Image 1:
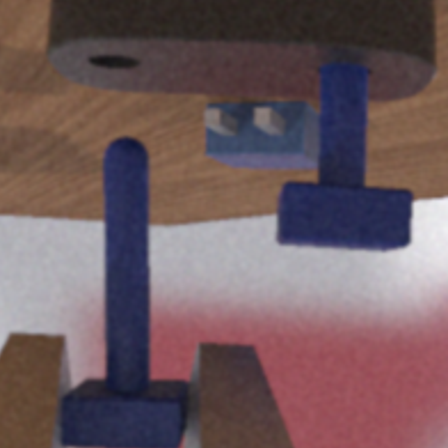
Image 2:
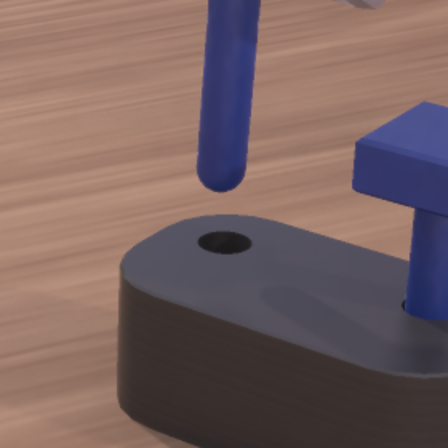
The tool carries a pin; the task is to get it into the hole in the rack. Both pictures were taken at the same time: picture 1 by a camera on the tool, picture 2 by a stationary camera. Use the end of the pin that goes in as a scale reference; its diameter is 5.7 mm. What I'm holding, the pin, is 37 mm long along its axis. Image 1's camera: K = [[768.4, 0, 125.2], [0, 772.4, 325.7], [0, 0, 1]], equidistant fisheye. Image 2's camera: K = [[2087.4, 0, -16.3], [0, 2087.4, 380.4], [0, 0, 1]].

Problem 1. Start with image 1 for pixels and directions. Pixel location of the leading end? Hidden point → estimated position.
(126, 136)

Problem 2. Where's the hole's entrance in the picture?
(114, 62)

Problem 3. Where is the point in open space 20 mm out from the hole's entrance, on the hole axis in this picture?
(105, 226)

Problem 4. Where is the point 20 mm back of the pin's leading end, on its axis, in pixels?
(127, 298)

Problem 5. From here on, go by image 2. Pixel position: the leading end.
(219, 189)

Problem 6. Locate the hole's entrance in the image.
(224, 242)

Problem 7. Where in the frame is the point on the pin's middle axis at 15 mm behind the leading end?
(229, 69)

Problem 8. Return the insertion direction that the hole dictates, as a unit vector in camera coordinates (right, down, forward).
[0.01, 0.88, 0.48]

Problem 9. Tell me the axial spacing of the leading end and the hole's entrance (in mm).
8.5

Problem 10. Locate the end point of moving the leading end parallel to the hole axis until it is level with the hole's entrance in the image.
(216, 256)

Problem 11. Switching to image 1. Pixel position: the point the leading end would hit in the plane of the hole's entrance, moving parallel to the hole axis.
(129, 70)

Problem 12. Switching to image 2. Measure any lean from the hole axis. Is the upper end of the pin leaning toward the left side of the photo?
No

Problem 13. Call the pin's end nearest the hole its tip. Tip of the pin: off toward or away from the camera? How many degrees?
Away, 3°

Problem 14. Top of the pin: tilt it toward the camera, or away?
Away

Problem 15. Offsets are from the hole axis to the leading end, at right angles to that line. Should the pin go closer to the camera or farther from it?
Farther

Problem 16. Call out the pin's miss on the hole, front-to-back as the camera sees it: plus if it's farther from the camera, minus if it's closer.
-3.9 mm

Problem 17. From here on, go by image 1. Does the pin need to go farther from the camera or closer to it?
Closer to the camera, by 3.5 mm.

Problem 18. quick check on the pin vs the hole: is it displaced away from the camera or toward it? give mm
away from the camera, 3.5 mm

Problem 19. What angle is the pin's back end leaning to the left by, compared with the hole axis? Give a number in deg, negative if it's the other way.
-3

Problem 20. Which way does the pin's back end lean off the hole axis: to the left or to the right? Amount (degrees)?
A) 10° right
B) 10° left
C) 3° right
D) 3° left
C
